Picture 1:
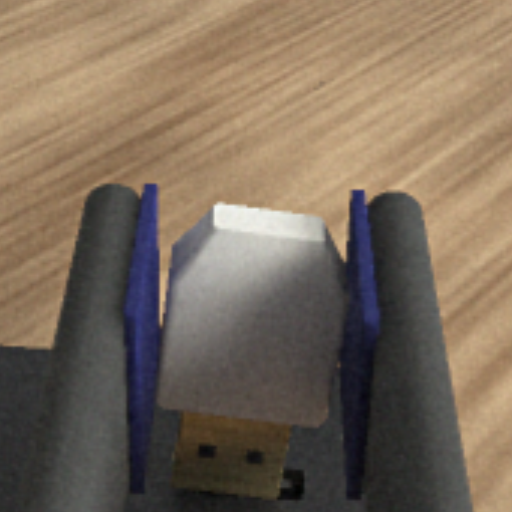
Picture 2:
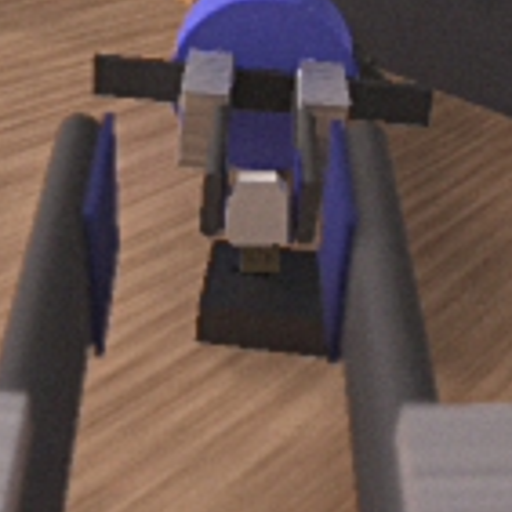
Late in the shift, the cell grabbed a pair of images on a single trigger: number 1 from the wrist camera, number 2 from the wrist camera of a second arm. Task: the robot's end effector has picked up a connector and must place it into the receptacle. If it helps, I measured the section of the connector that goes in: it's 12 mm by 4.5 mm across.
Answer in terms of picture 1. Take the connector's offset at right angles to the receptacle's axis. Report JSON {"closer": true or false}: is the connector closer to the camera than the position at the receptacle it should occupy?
{"closer": true}
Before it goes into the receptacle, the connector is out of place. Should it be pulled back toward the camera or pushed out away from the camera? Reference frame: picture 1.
Pushed out
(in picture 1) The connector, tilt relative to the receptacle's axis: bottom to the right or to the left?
left
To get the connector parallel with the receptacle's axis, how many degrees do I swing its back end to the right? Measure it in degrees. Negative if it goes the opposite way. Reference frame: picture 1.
-7.0
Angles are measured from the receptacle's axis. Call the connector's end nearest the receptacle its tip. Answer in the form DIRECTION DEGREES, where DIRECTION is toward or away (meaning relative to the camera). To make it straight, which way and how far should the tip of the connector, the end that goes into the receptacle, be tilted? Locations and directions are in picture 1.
away 4.9
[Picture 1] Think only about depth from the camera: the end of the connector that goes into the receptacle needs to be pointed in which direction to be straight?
Away from the camera
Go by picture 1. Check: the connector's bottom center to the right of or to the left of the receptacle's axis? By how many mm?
left, 3 mm
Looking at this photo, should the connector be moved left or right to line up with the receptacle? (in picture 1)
It should be moved right.
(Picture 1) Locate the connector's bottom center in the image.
(224, 481)
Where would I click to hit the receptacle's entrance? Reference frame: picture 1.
(248, 481)
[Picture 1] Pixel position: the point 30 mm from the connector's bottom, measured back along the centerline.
(264, 251)
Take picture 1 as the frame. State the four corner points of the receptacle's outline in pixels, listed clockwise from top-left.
(195, 462), (304, 469), (302, 501), (190, 493)
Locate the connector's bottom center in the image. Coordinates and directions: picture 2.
(260, 268)
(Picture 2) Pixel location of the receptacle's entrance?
(250, 272)
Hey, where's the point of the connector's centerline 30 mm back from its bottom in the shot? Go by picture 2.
(257, 186)
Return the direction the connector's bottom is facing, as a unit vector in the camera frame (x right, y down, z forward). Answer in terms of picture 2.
[0.05, 0.86, 0.51]
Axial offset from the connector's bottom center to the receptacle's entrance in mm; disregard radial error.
1 mm
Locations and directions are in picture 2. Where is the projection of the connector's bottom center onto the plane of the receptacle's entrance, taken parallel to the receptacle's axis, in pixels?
(259, 270)
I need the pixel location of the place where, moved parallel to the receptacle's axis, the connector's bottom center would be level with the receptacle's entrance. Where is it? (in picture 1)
(224, 488)
